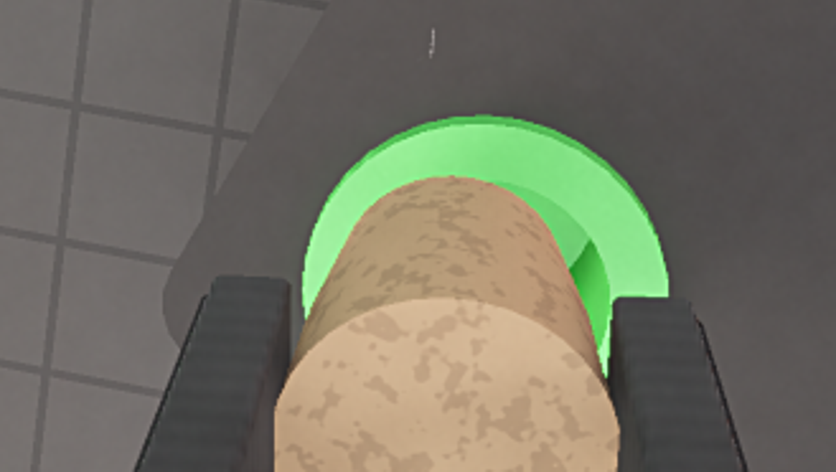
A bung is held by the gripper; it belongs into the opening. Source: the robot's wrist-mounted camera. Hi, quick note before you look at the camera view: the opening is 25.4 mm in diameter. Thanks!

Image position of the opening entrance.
(483, 299)

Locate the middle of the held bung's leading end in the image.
(451, 278)

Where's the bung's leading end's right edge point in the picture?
(563, 289)

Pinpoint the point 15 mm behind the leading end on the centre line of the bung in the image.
(447, 380)

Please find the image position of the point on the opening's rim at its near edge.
(495, 180)

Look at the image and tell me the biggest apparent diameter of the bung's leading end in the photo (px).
224

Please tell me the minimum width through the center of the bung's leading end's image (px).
201

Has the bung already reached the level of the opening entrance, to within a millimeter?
no

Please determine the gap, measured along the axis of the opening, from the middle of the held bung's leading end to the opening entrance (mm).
8.1

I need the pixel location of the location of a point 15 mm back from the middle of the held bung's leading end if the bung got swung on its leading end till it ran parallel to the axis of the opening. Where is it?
(440, 367)

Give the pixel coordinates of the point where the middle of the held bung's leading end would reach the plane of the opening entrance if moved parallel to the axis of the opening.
(456, 240)

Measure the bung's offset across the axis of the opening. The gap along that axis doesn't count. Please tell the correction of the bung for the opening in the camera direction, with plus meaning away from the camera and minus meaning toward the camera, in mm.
+6.0 mm

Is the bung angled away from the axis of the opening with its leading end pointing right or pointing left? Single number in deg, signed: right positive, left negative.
-3

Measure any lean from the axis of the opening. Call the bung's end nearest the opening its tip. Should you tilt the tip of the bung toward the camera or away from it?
away

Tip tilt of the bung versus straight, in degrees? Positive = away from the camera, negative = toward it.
-4°
